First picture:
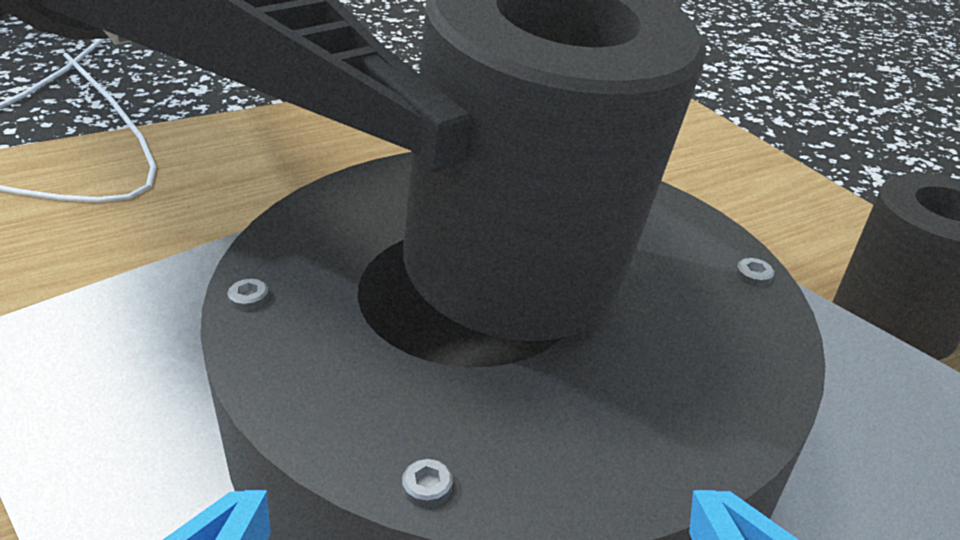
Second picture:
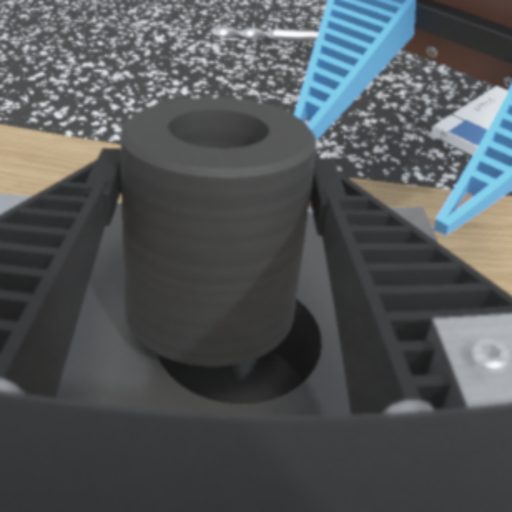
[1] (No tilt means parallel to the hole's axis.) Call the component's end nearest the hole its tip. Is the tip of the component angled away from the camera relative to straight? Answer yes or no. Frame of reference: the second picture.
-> no
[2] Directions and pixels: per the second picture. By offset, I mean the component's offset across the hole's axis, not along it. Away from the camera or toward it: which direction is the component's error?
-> Away from the camera.
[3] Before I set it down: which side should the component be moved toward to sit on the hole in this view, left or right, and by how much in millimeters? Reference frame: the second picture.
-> Right, 7.4 millimeters
